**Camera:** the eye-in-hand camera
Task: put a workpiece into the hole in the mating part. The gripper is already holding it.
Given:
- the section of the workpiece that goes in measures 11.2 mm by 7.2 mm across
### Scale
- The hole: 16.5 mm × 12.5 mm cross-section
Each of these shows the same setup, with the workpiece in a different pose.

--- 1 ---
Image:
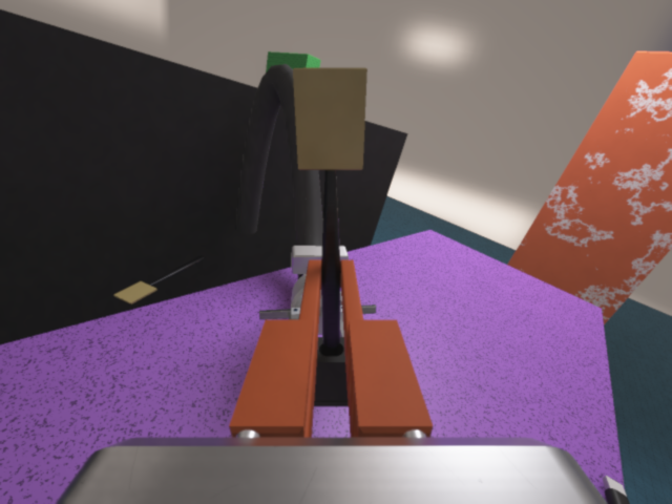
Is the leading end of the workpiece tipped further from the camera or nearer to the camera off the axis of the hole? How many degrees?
0°

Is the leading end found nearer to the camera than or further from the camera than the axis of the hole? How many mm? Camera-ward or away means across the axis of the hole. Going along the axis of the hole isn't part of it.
nearer, 2.1 mm

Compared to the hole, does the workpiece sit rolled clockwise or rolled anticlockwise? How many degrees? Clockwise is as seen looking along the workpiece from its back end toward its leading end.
0°
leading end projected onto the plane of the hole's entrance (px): (331, 351)
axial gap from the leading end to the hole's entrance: 4.2 mm

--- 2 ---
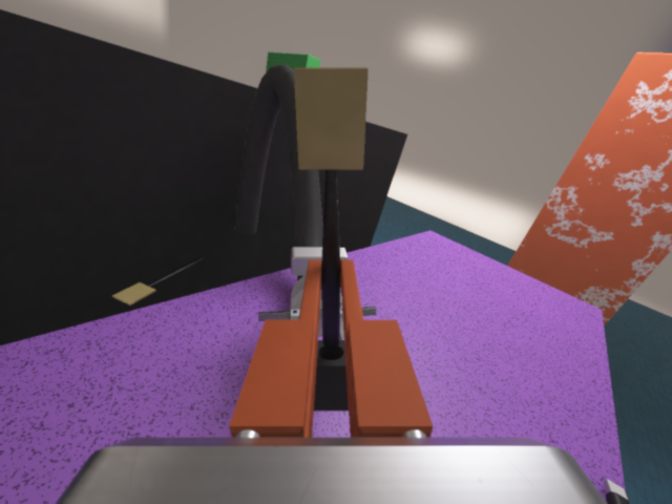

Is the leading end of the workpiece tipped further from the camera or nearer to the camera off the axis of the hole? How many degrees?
0°

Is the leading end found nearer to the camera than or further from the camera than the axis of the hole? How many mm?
0.0 mm

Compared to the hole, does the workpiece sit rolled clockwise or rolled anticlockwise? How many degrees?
0°
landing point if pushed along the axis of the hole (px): (331, 352)
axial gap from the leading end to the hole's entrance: 4.7 mm
